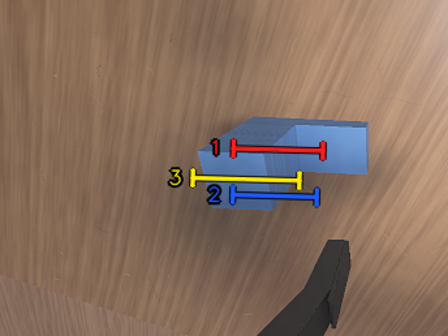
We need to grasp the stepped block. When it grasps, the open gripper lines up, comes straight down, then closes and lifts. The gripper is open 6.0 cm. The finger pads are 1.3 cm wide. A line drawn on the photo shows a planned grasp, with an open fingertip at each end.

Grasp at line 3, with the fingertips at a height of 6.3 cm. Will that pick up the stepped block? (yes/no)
yes
